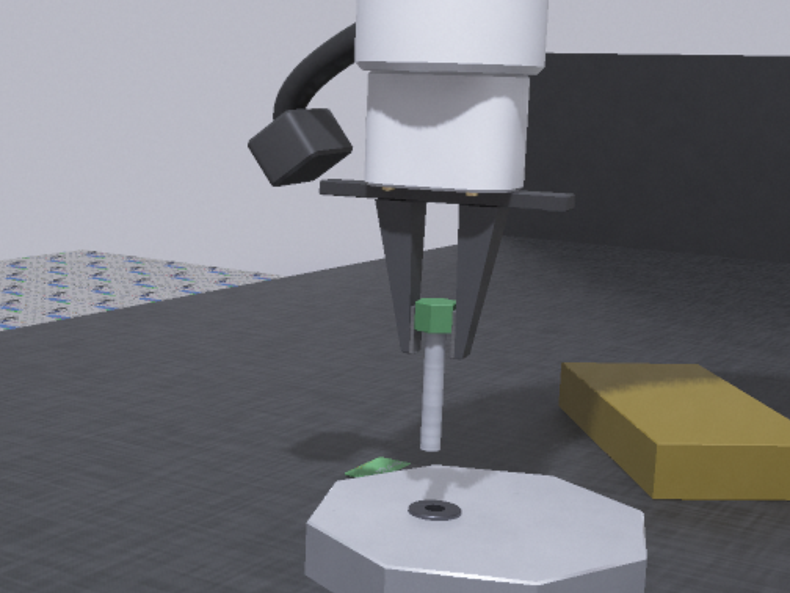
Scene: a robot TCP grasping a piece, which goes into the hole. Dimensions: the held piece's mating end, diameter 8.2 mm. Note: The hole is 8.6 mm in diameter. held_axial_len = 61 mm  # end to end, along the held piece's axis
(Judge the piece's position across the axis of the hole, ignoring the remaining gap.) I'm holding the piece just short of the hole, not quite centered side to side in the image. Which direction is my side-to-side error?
Leftward.
